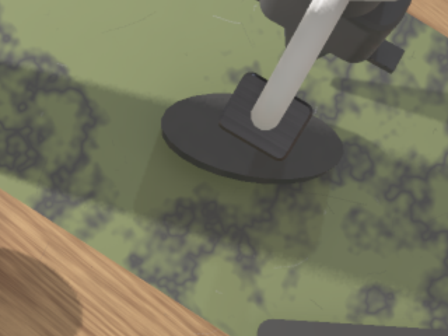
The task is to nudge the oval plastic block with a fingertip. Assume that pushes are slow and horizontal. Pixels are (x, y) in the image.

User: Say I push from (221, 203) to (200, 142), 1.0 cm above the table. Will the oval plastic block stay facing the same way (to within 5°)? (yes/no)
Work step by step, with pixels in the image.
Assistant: In the image, it goes mostly up.
The center of mass is at (250, 139).
The push's line passes left of the center of mass.
Pushing up, left of the center of mass, turns it clockwise.
Answer: no
